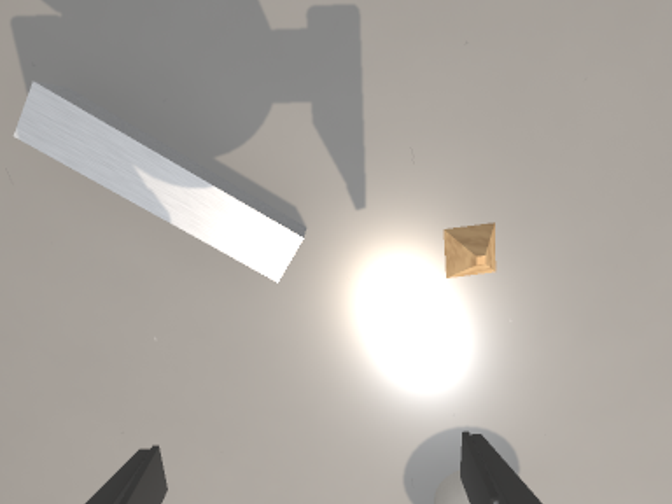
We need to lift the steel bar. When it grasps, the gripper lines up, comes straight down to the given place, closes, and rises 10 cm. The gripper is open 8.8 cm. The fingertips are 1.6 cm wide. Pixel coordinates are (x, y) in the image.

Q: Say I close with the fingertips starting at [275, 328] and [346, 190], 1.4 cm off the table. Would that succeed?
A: No.
